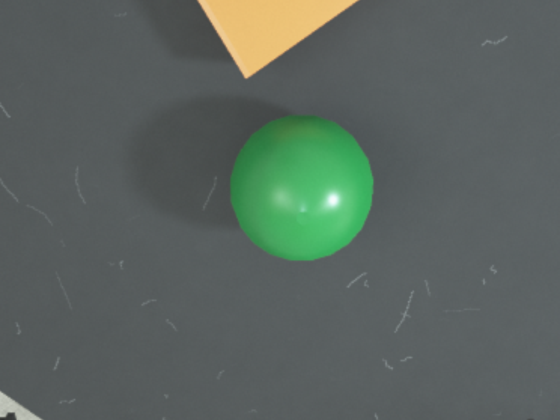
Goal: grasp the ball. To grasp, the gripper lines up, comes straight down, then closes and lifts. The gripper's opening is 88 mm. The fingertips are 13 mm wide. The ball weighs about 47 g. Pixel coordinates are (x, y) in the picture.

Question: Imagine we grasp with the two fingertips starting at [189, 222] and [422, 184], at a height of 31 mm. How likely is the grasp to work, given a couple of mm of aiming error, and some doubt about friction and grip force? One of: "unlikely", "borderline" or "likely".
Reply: likely
